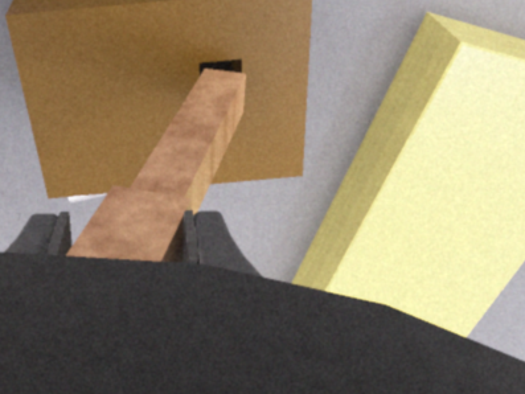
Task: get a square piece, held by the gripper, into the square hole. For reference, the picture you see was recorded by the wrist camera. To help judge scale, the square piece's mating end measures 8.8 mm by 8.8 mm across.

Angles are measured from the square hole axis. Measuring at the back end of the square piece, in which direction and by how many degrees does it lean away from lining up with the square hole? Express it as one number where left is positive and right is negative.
+19°
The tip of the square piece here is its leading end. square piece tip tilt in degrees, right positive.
19
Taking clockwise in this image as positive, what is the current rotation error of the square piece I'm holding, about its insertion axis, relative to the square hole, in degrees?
+5°
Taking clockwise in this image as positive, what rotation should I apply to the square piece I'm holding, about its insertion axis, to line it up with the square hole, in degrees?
-5°
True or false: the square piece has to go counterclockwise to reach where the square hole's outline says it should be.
True.
